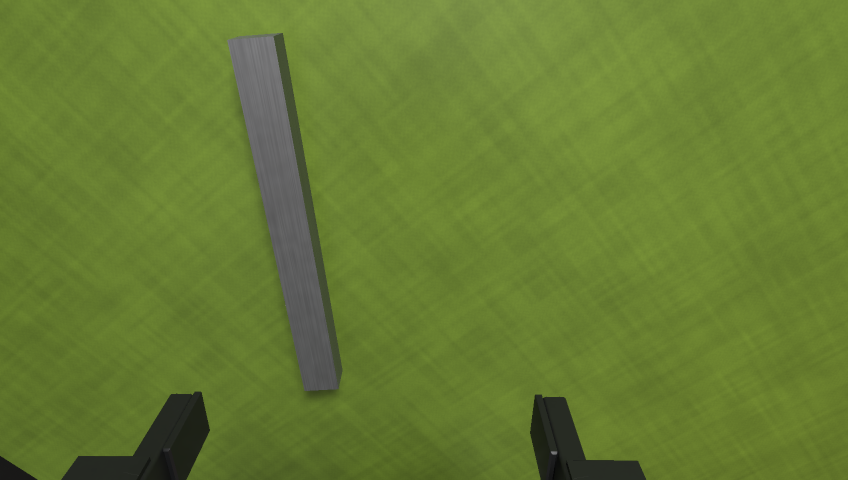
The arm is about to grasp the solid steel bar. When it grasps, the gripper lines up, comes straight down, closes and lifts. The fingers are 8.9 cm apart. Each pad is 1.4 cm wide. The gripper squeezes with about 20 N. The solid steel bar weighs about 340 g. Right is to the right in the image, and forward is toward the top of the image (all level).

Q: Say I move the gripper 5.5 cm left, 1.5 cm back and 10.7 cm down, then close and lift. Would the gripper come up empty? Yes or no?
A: No
